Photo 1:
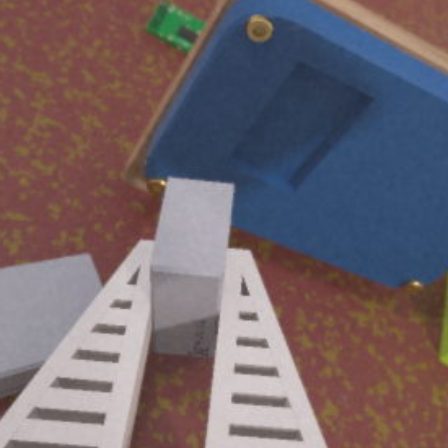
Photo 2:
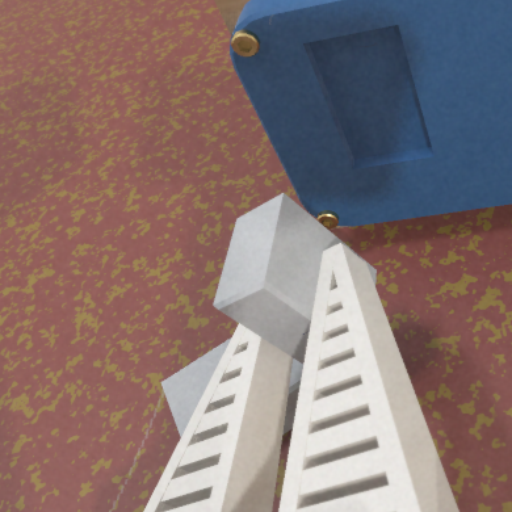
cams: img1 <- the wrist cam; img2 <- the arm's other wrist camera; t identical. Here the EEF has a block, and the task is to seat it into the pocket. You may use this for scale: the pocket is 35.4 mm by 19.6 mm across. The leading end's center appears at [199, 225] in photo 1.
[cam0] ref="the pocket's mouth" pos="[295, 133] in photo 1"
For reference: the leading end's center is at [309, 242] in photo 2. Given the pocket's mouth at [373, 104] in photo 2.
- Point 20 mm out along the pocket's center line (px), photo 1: [294, 196]
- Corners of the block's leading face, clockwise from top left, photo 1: [172, 177], [230, 183], [222, 267], [172, 262]
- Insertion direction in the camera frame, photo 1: [0.03, -0.70, 0.71]
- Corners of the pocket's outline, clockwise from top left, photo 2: [303, 43], [398, 24], [434, 156], [353, 169]
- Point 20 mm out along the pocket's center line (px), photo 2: [367, 167]
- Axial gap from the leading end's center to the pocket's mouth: 25.9 mm
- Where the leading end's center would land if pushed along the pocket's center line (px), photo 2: [323, 157]
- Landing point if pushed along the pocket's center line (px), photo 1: [212, 141]
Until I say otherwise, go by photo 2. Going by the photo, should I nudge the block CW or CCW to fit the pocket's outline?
Nudge it 23° CW.
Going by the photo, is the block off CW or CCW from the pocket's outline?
It's off 23° CCW.
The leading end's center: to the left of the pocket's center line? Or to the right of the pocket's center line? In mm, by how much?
9.4 mm left
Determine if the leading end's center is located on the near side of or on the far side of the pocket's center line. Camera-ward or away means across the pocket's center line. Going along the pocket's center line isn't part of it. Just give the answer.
Far side
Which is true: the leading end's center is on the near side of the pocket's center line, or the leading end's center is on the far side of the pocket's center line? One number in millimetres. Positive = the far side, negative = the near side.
+17.5
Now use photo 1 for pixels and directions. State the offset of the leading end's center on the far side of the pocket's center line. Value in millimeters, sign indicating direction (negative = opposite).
+5.0
